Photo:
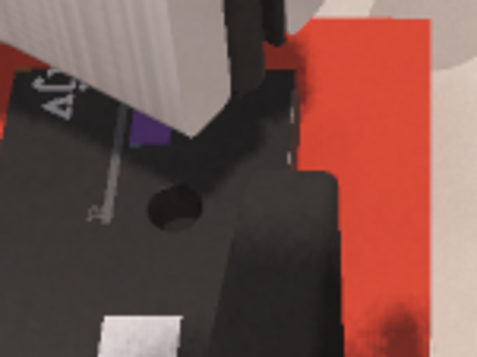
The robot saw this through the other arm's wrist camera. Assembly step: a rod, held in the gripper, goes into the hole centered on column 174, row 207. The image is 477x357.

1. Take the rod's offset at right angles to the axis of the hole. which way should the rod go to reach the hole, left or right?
left
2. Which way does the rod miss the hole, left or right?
right
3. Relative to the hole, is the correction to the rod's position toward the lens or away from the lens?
Away from the lens
